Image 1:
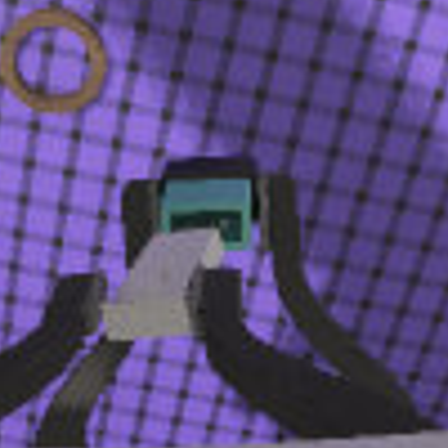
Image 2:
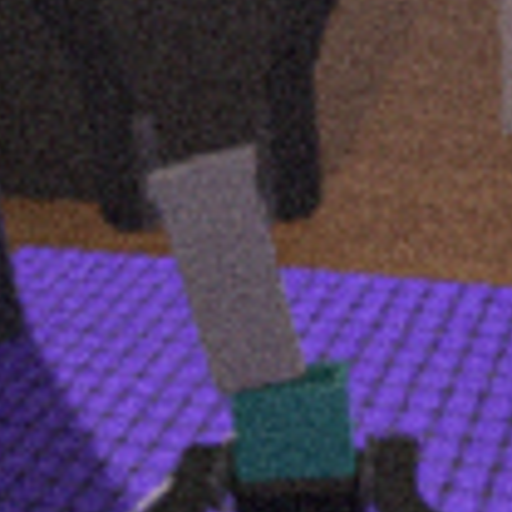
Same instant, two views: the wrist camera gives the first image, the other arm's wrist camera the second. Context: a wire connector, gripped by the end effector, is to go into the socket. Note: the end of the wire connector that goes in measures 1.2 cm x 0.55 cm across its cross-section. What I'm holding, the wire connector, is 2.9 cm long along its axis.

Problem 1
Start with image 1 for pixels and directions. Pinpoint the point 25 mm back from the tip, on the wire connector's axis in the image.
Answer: (152, 307)
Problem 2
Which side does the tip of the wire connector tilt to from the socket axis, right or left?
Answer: right
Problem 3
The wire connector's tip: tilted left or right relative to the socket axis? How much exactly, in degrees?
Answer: right, 9.1°
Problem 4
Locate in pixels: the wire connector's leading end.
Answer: (188, 244)
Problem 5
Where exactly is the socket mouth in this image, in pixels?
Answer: (206, 227)
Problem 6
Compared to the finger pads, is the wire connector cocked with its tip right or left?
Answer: right
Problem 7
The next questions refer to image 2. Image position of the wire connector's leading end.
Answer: (261, 378)
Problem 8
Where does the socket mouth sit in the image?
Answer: (288, 376)
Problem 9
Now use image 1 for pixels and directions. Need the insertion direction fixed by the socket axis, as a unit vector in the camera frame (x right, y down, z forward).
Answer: [-0.06, -0.31, 0.95]
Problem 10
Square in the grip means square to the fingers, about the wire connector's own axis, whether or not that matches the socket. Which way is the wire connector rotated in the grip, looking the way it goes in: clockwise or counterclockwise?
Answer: counterclockwise
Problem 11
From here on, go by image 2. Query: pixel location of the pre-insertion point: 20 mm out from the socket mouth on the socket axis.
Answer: (274, 230)
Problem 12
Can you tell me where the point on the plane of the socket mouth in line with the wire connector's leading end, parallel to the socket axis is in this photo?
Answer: (262, 386)
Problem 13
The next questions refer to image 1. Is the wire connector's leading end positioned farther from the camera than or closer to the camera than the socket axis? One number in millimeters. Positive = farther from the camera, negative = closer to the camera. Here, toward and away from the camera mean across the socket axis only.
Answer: 3.3
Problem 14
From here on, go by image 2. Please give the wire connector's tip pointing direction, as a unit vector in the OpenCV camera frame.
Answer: [0.20, 0.90, 0.40]
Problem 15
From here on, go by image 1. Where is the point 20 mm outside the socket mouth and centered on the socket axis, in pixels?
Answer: (200, 273)
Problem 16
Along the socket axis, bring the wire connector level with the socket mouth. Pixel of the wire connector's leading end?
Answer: (188, 242)
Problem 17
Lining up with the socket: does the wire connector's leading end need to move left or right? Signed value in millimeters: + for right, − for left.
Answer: 2.6
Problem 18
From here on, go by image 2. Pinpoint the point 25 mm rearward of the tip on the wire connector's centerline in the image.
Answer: (208, 195)
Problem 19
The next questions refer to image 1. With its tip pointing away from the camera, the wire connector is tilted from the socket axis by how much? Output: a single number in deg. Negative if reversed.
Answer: -2.3
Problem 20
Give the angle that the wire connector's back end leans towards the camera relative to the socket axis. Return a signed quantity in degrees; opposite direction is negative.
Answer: -2.3
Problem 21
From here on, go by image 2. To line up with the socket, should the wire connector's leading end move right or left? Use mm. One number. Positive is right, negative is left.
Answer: 3.6
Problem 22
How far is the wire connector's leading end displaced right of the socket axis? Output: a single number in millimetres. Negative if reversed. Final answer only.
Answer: -3.6
